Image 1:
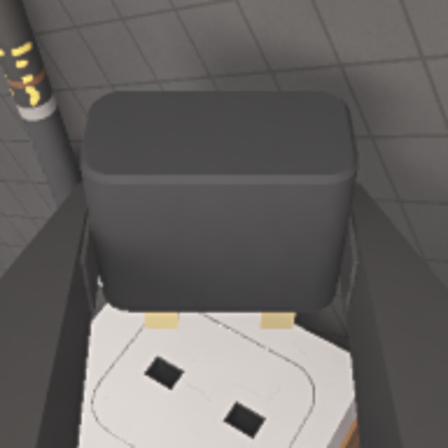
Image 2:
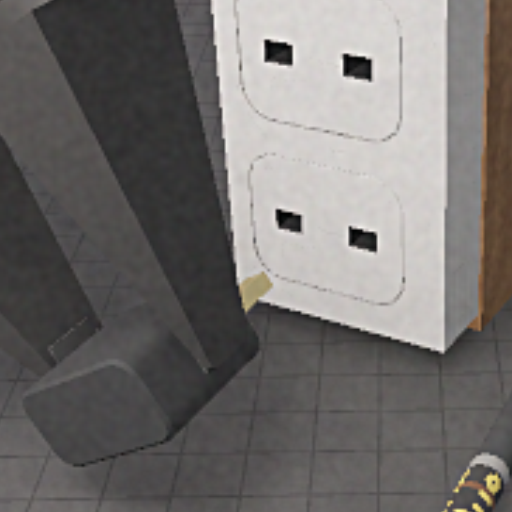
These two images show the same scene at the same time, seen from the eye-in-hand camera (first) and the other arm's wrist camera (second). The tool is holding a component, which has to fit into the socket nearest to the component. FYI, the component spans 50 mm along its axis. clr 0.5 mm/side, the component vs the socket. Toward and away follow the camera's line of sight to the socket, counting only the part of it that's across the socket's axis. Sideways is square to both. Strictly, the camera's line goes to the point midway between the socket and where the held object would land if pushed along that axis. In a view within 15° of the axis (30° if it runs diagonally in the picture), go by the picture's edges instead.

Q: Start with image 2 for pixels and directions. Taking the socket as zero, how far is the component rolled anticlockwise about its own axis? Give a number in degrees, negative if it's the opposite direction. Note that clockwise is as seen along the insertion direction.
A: +32
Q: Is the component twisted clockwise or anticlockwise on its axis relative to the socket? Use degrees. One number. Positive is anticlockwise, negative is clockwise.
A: +32
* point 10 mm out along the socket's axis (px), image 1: (201, 375)
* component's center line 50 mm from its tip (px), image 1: (219, 131)
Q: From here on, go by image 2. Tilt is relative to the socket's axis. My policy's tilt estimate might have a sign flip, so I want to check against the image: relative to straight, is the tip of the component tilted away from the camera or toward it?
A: The tip is tilted toward the camera.
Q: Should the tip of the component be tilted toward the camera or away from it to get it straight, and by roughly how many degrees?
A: Away from the camera, 3°
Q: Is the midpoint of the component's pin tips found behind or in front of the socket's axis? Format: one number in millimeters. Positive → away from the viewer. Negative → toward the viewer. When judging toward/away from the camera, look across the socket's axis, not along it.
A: +4.3
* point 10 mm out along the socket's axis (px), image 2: (304, 247)
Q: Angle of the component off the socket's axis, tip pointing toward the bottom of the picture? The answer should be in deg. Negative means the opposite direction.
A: -3
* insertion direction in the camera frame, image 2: [0.45, -0.45, 0.77]
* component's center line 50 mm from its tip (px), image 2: (92, 417)
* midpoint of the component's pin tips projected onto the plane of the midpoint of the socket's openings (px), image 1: (224, 402)
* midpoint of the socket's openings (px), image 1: (203, 395)
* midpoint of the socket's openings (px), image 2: (325, 230)
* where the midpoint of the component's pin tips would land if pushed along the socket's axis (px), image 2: (309, 230)
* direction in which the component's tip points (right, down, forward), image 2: [0.45, -0.50, 0.74]
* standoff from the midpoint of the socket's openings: 35.1 mm
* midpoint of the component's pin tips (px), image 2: (230, 292)
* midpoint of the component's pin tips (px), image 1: (219, 321)
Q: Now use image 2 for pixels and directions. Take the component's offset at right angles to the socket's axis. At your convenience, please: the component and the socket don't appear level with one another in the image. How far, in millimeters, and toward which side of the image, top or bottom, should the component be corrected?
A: Toward the bottom, 2.7 mm
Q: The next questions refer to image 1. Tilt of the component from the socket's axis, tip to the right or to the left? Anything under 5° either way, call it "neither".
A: neither
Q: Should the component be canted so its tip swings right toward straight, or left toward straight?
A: Right
